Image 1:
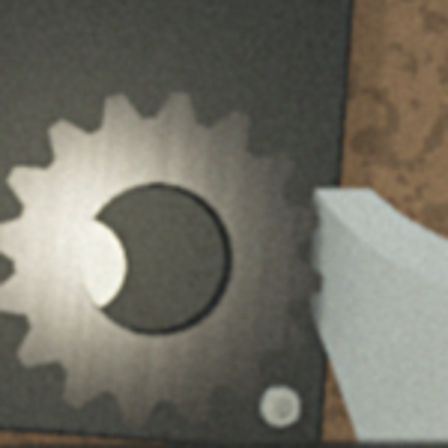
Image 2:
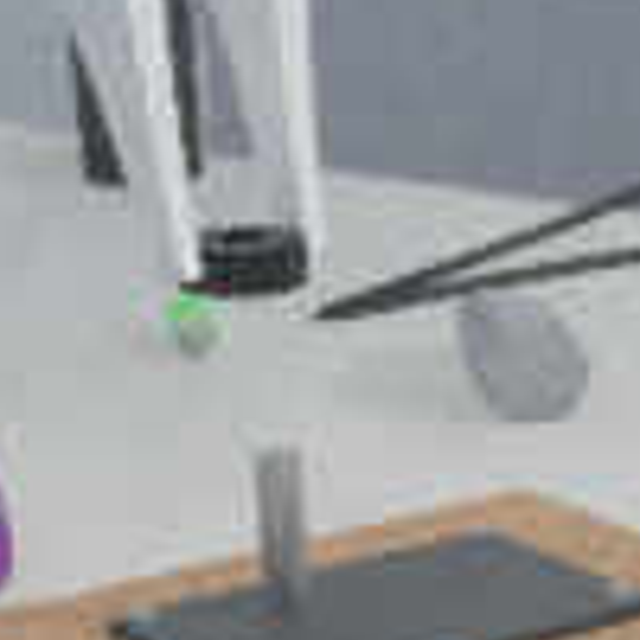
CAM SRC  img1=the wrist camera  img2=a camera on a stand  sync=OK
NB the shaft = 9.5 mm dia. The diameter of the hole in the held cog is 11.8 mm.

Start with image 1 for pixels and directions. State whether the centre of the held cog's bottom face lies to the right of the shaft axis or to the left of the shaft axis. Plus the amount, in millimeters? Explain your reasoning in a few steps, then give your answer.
Leading end at (151, 257), shaft at (77, 265)
Gap along the axis ≈ 35.7 mm
Pushed straight on, it lands at (135, 250)
Its miss has a component of 58.6 px to the right
Scale that way ≈ 9.86 px/mm
Offset = 58.6 / 9.86 = 5.9 mm
So: right, 5.9 mm
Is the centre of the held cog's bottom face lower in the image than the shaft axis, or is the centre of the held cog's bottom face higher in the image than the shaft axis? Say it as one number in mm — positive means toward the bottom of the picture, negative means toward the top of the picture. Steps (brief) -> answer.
Leading end at (151, 257), shaft at (77, 265)
Gap along the axis ≈ 35.7 mm
Pushed straight on, it lands at (135, 250)
Its miss has a component of 14.6 px toward the top of the picture
Scale that way ≈ 9.86 px/mm
Offset = 14.6 / 9.86 = 1.5 mm
So: -1.5
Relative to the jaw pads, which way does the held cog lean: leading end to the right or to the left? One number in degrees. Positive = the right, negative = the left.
1
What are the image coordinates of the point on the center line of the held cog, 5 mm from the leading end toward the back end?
(154, 258)
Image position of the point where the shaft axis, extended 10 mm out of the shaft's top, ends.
(77, 267)
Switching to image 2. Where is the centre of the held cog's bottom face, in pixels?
(243, 284)
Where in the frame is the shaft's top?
(277, 452)
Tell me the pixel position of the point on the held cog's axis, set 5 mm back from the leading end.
(241, 259)
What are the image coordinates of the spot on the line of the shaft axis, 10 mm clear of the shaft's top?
(273, 404)
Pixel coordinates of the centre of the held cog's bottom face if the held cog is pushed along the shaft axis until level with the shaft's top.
(256, 459)
